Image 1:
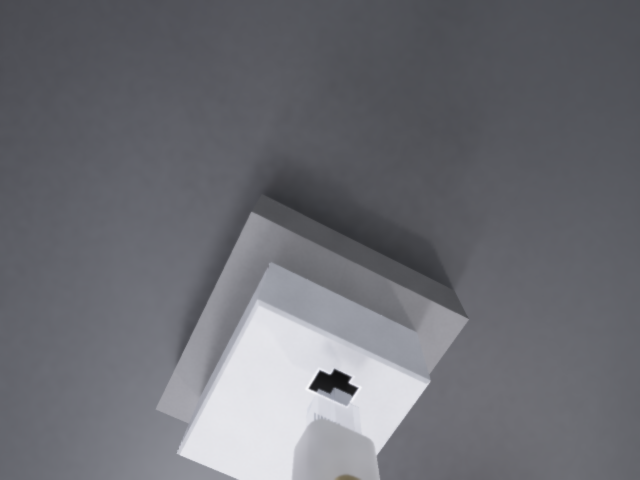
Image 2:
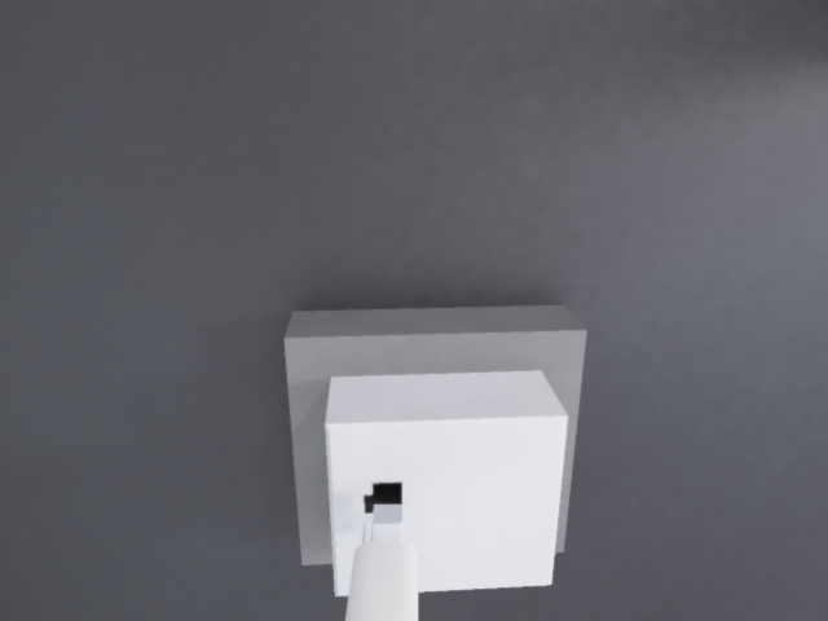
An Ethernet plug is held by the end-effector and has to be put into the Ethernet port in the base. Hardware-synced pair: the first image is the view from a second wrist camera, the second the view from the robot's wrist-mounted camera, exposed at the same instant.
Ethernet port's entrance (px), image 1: (333, 388)
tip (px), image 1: (332, 407)
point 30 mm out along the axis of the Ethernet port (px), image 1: (331, 477)
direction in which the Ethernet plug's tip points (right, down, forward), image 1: [0.01, -0.29, 0.96]
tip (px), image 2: (388, 524)
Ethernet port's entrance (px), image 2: (387, 503)
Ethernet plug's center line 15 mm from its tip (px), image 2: (385, 571)
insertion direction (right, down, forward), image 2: [-0.07, -0.35, 0.94]
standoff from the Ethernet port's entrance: 8 mm
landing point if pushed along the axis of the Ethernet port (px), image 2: (387, 503)
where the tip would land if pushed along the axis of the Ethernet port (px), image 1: (333, 388)
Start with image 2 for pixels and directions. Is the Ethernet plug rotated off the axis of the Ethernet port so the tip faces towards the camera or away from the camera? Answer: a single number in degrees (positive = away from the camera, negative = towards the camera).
0
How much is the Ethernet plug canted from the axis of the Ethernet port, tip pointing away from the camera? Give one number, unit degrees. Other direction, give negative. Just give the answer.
0
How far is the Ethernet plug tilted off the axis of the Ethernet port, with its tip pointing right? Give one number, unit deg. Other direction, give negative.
4
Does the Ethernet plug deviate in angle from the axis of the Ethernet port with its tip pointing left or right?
right
